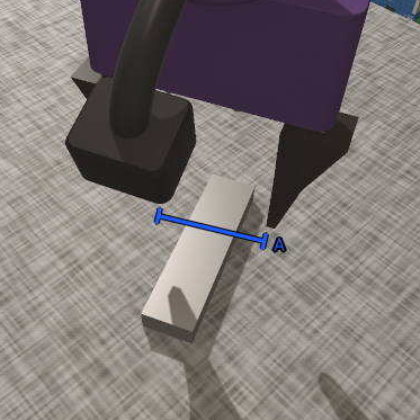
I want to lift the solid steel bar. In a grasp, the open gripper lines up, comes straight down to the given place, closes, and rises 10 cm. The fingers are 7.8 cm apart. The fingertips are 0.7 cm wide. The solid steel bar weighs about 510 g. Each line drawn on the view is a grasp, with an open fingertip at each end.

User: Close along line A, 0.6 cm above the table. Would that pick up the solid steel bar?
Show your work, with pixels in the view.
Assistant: Open fingertips: (158, 215) and (264, 241)
Way in: clear.
The fingers overlap it by 1.0 cm from their tips.
Width at the pads: 3.3 cm
Once gripped, the pads press on it head-on.
Weight: about 510 g
Center of mass: (203, 250), 2.2 cm horizontally from the middle of where it's gripped
The pads can hold that.
Answer: Yes.
